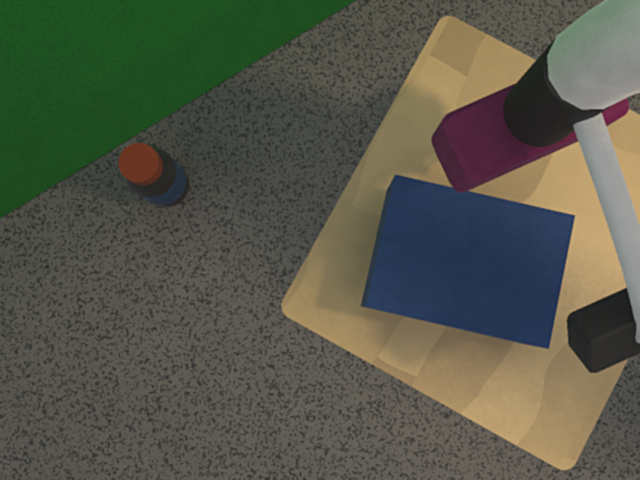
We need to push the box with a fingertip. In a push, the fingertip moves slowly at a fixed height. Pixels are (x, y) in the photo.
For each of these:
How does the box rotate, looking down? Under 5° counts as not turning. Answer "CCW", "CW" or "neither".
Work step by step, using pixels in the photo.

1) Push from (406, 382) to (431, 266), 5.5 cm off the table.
Center of mass: (461, 263)
Looking along the push, its line passes 2.6 cm left of the center of mass.
Pushing on the left turns it clockwise.
Answer: CW
